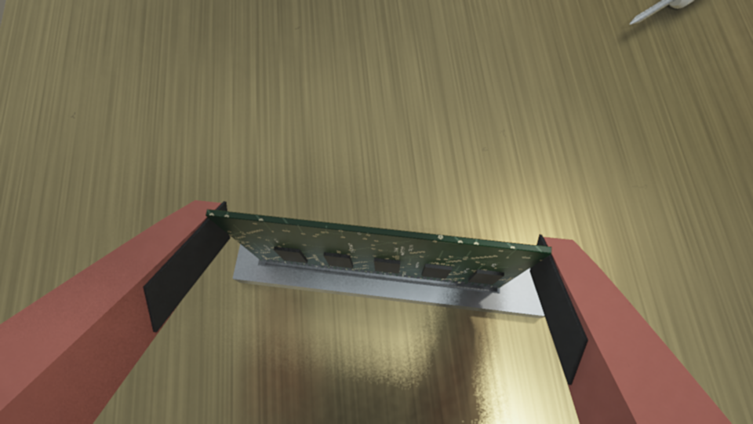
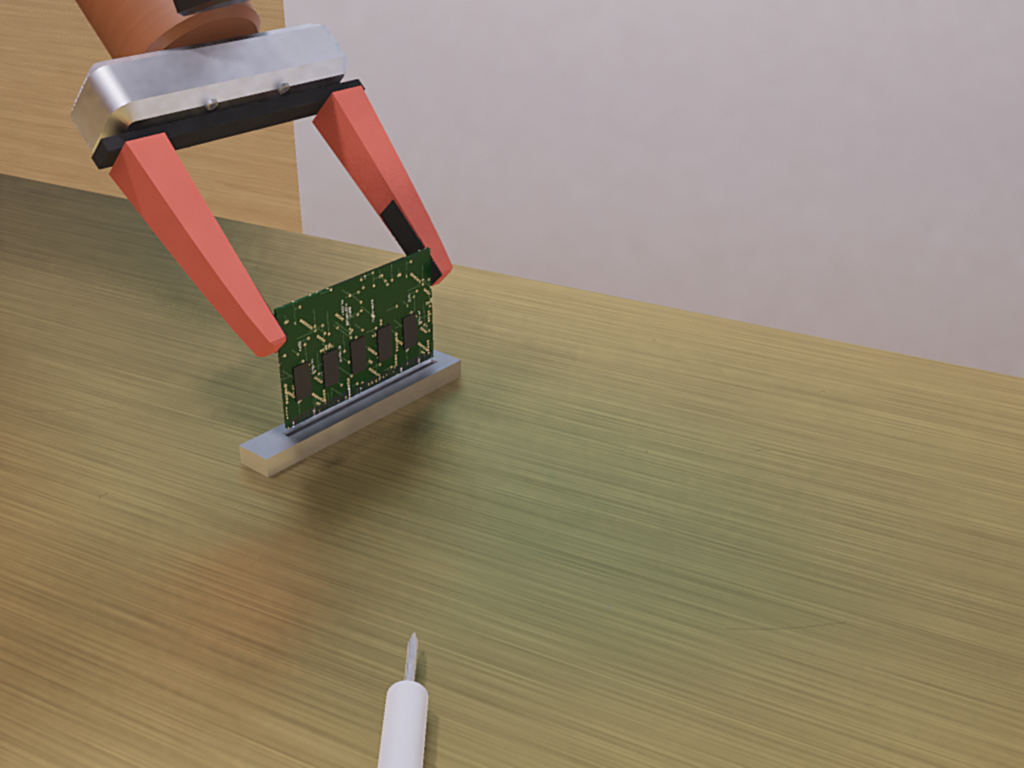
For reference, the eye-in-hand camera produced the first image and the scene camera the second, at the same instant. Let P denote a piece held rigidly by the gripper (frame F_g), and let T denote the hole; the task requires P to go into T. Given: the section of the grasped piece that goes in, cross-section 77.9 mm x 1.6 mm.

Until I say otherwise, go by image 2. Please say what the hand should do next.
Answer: It's lined up and straight, so push it straight in.

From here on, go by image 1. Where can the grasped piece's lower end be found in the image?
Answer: (378, 271)

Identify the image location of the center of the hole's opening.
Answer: (377, 273)

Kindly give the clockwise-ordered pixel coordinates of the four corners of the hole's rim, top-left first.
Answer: (264, 256), (495, 283), (495, 291), (262, 264)

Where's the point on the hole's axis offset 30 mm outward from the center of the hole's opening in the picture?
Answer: (375, 252)

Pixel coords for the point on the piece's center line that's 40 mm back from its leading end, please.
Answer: (375, 239)

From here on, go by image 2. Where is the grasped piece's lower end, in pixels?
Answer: (363, 390)

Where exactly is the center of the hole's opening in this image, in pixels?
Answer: (364, 395)

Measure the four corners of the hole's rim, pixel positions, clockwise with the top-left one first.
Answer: (286, 432), (429, 360), (434, 362), (290, 434)

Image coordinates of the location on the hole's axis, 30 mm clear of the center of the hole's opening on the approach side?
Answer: (359, 325)

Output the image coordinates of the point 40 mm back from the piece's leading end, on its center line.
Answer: (357, 295)

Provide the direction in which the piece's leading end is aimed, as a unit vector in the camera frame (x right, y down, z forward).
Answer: [0.00, 0.89, 0.46]

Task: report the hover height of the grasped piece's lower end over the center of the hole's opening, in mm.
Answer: 2.5 mm

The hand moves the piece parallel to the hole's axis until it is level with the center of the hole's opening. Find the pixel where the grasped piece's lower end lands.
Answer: (363, 396)

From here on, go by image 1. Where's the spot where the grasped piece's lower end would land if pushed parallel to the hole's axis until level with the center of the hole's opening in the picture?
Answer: (378, 273)

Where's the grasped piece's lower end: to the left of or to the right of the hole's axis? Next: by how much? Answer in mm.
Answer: Right, 0.3 mm
